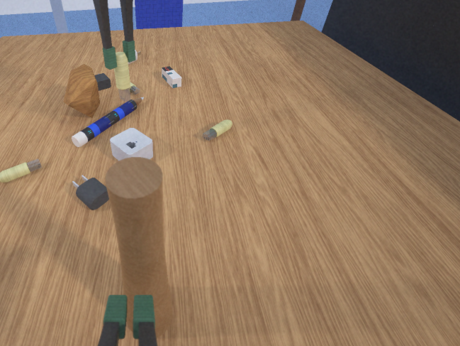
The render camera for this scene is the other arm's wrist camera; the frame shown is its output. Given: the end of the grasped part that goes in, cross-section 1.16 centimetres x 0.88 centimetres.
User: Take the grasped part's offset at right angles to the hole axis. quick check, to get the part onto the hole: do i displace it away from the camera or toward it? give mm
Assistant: toward the camera, 4 mm
